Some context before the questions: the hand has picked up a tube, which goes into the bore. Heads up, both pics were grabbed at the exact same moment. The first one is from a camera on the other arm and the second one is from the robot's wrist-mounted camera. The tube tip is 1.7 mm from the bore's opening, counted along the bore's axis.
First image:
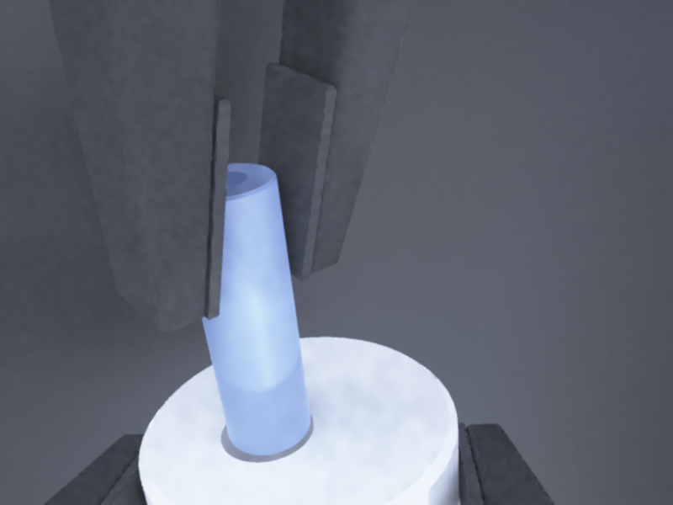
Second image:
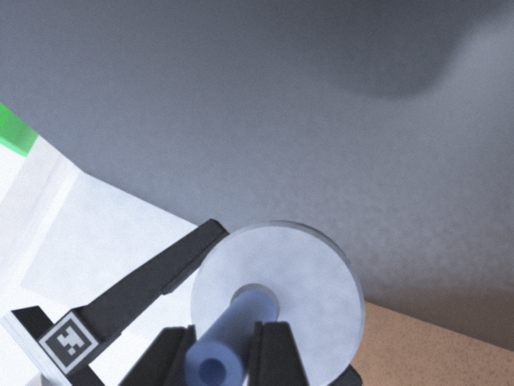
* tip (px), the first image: (269, 423)
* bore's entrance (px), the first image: (267, 429)
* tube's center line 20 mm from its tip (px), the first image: (253, 336)
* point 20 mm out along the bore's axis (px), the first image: (252, 338)
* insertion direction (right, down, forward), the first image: [0.09, 0.92, 0.38]
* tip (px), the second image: (254, 311)
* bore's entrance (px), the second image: (254, 308)
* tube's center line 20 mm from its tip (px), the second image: (240, 331)
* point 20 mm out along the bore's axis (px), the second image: (244, 323)
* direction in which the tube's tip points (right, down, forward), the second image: [0.20, -0.05, 0.98]
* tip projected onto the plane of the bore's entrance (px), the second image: (255, 310)
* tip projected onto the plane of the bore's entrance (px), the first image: (270, 431)

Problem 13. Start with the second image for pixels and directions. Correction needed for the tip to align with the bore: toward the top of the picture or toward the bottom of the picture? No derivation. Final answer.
up

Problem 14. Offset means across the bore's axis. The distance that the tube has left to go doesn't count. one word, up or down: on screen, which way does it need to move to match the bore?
up

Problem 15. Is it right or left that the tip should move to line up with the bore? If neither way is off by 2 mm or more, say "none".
none

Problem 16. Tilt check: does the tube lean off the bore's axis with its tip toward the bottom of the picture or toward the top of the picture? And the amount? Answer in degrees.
4° up

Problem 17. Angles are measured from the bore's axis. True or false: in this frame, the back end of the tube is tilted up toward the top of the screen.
False

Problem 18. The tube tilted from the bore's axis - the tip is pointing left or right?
right

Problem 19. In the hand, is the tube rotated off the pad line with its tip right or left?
right
